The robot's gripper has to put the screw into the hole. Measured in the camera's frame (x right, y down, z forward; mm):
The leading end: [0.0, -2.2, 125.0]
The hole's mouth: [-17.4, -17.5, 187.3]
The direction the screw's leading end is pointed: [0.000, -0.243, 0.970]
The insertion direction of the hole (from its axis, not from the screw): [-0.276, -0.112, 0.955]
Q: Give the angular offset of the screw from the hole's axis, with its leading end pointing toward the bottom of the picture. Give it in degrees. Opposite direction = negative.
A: -7

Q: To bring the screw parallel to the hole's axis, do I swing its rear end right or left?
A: right

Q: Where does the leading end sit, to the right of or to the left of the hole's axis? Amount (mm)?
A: left, 0.8 mm

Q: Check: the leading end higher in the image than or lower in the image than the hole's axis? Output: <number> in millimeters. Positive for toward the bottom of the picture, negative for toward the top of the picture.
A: 8.0
